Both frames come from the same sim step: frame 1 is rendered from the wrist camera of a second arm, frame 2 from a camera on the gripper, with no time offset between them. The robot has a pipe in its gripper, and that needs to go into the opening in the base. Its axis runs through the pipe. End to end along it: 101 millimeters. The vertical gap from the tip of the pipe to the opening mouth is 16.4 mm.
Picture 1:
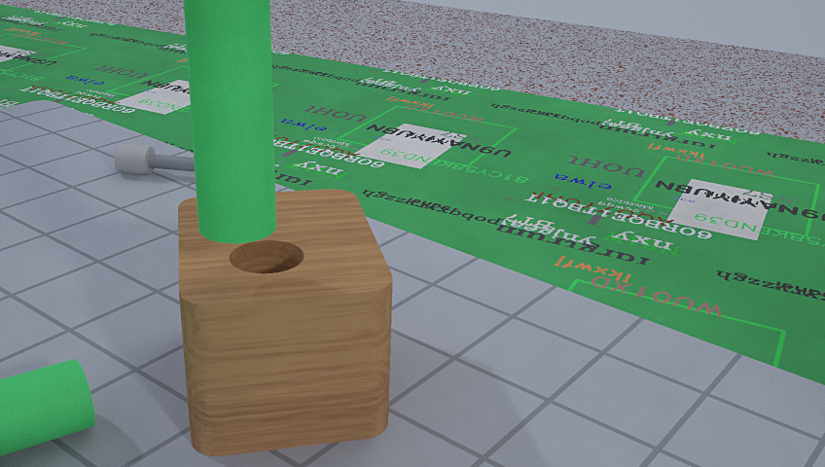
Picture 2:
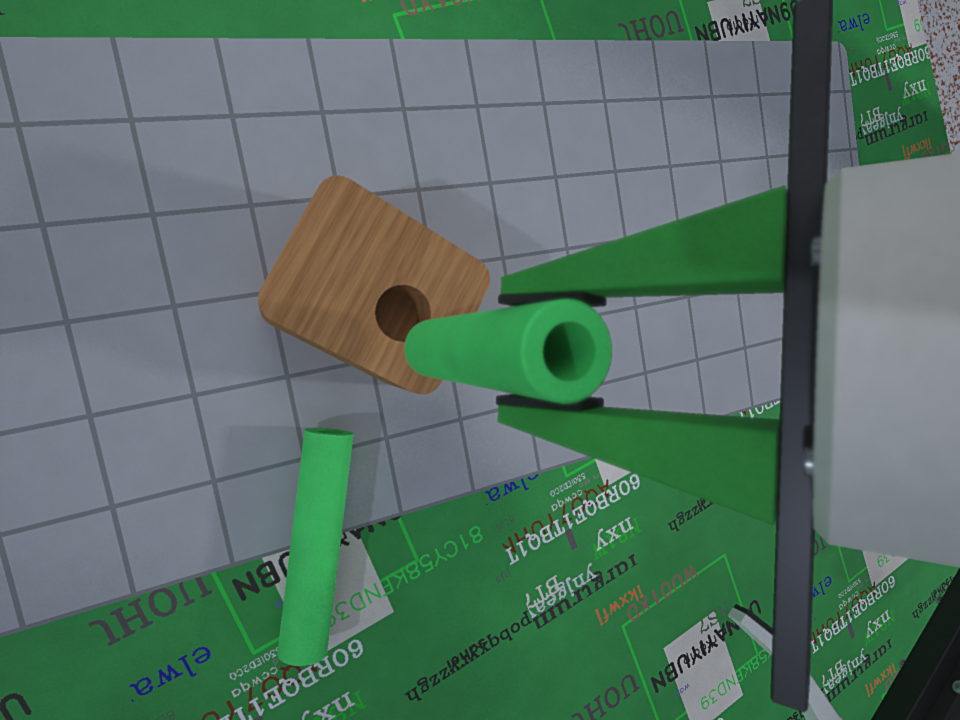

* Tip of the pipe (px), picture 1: (237, 226)
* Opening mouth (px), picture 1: (266, 256)
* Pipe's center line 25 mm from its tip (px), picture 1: (233, 143)
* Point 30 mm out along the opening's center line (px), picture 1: (263, 164)
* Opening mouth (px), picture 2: (403, 313)
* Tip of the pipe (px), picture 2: (432, 348)
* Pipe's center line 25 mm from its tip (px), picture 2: (453, 348)
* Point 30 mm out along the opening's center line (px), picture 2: (423, 308)
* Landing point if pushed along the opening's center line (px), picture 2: (421, 348)
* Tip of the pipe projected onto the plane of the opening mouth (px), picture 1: (240, 278)
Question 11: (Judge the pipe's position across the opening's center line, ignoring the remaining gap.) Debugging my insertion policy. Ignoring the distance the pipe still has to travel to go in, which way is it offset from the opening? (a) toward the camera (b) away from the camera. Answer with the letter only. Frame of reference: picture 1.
a
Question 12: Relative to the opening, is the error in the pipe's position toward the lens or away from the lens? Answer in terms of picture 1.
Toward the lens
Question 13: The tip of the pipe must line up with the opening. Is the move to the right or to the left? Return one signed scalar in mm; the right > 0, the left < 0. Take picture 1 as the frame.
8.1
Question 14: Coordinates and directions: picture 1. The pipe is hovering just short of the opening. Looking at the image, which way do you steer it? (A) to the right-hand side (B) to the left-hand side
A
